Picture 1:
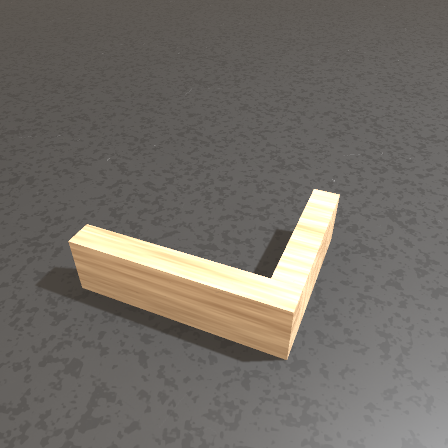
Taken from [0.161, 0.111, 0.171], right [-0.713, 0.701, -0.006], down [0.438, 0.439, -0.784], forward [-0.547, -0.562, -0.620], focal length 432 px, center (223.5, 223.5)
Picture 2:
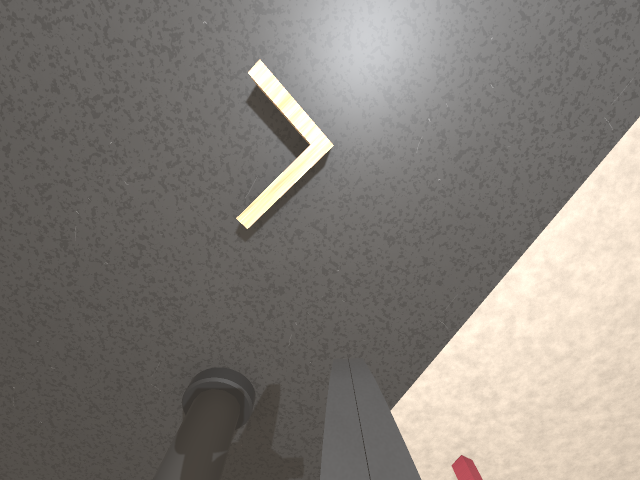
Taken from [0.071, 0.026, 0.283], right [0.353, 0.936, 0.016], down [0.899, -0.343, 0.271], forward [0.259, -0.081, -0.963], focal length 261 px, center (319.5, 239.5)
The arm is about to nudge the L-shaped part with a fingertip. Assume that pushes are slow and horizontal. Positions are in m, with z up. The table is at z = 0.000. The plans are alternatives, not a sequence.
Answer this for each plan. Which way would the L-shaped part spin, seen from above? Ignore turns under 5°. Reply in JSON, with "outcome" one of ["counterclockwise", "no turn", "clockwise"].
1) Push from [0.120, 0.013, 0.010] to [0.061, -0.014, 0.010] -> {"outcome": "clockwise"}
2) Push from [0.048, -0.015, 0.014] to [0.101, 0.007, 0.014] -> {"outcome": "counterclockwise"}
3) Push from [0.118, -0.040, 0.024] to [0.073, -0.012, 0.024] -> {"outcome": "clockwise"}
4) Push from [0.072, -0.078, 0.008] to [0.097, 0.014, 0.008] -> {"outcome": "counterclockwise"}
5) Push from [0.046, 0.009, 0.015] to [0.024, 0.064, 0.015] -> {"outcome": "no turn"}
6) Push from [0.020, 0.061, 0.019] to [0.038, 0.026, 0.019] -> {"outcome": "no turn"}
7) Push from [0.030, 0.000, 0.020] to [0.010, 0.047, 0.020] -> {"outcome": "clockwise"}
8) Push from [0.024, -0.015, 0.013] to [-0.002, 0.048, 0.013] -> {"outcome": "clockwise"}
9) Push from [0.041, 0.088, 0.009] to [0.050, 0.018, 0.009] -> {"outcome": "no turn"}
